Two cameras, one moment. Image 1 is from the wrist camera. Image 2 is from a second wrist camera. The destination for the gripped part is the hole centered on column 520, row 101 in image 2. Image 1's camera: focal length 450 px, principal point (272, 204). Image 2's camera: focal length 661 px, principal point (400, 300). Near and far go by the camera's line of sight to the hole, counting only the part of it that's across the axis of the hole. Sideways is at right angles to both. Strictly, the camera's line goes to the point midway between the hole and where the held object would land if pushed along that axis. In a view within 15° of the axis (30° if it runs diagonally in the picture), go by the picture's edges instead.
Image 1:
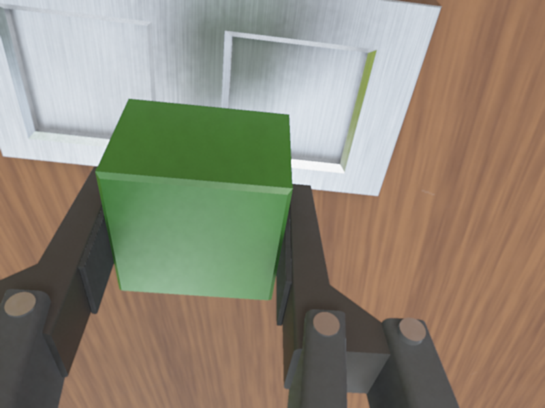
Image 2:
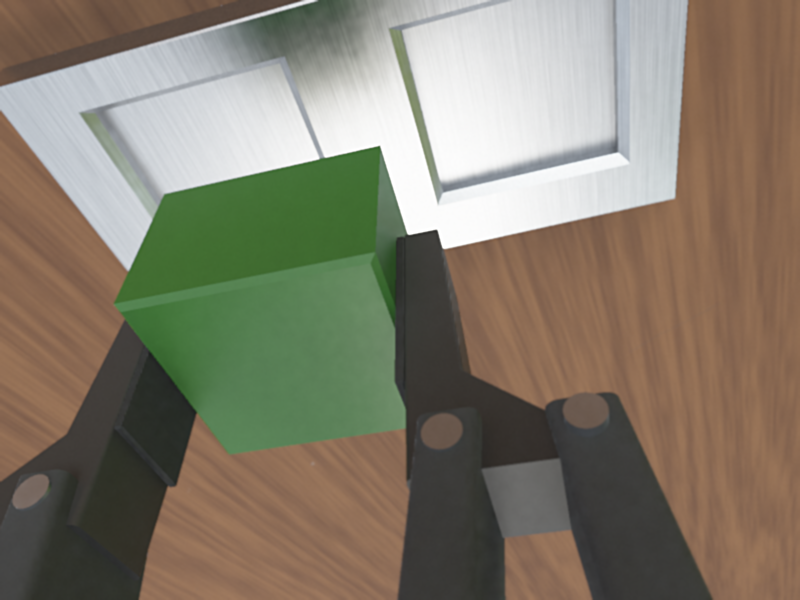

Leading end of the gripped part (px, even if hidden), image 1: (209, 166)
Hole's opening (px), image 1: (84, 85)
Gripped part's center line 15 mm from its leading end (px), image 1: (202, 205)
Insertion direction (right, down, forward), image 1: [0.03, -0.63, 0.77]
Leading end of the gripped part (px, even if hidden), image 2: (309, 253)
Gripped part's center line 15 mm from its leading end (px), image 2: (299, 311)
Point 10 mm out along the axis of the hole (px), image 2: (528, 128)
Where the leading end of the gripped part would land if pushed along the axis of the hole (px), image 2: (317, 145)
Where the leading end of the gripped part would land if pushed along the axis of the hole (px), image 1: (223, 106)

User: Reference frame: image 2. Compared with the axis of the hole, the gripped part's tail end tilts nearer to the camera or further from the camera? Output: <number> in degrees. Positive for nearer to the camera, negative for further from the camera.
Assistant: 4

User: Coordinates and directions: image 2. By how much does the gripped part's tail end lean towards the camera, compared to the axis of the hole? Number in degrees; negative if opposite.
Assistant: 4

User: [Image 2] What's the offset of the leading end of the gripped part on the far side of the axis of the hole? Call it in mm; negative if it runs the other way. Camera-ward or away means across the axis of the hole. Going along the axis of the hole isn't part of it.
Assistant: 4

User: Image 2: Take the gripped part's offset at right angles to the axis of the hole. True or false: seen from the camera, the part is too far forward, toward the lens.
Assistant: False

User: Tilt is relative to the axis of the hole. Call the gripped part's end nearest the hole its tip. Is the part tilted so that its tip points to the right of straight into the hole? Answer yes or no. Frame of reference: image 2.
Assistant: yes

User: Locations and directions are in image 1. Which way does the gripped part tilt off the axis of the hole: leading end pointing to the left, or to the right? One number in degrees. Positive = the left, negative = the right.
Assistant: 3

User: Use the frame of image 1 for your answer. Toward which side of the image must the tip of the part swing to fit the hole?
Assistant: Right
